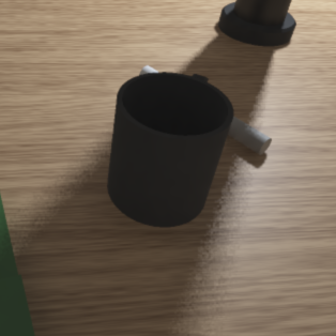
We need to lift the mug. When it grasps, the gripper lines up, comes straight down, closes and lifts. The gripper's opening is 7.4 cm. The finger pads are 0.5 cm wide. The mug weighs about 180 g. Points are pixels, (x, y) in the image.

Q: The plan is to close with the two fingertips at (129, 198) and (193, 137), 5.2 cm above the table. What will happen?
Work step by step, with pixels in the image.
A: Way in: clear.
The fingers overlap it by 2.7 cm from their tips.
Width at the pads: 0.6 cm
Once gripped, the pads press on it head-on.
Weight: about 180 g
Center of mass: (166, 150), 4.1 cm horizontally from the middle of where it's gripped
The pads can hold that.
Answer: It's held firmly, and lifts cleanly.
